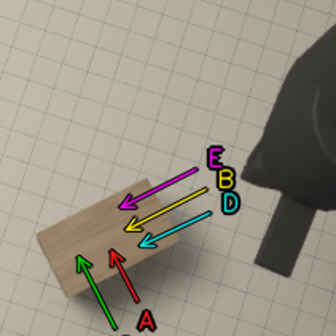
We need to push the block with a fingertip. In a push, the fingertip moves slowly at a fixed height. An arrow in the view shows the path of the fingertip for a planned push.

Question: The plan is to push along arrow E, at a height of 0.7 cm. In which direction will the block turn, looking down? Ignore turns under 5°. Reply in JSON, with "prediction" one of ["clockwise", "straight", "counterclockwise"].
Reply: {"prediction": "counterclockwise"}

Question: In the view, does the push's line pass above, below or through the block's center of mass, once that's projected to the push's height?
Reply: Above it

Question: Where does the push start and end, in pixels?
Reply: From (196, 169) to (121, 207)
